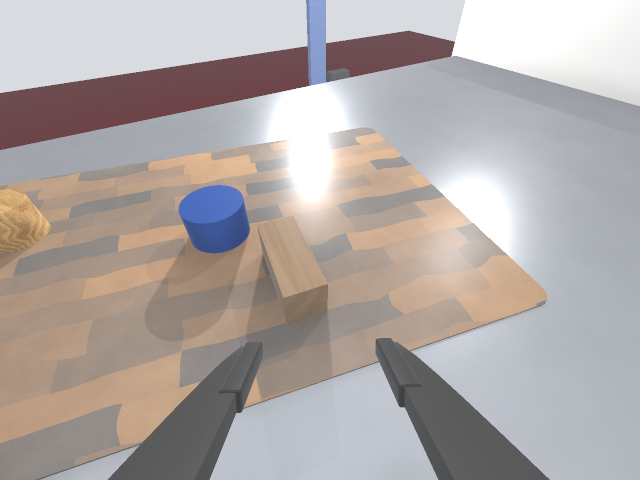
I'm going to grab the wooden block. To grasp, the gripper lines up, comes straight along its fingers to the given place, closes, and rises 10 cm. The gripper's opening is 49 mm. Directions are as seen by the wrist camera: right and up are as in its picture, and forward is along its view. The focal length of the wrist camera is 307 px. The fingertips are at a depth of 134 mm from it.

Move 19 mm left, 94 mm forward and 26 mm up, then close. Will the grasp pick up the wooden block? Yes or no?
Yes

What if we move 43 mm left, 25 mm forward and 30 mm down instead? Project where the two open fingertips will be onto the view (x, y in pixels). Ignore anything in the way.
(187, 391) and (282, 387)

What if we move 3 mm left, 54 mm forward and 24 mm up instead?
(274, 278) and (354, 276)

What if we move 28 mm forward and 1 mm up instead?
(272, 329) and (365, 326)

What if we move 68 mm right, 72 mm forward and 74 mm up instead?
(384, 201) and (456, 199)

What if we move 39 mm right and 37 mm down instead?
(351, 434) and (463, 430)

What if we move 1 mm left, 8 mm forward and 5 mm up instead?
(263, 332) and (369, 329)

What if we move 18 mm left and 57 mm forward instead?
(250, 317) and (329, 314)
